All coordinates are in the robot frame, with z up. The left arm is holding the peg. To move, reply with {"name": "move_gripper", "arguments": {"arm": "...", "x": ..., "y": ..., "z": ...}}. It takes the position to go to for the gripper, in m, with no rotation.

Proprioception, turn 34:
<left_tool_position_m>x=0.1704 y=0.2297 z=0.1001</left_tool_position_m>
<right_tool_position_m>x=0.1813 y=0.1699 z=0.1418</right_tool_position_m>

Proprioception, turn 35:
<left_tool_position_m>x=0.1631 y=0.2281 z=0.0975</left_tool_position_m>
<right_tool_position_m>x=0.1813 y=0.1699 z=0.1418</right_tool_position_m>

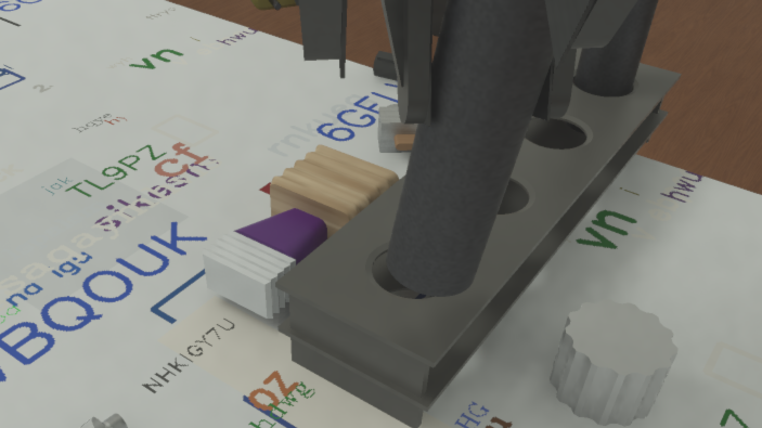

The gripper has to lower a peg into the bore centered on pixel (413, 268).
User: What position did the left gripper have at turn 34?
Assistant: x=0.1704 y=0.2297 z=0.1001
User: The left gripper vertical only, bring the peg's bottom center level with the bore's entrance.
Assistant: {"name": "move_gripper", "arguments": {"arm": "left", "x": 0.1631, "y": 0.2281, "z": 0.0789}}
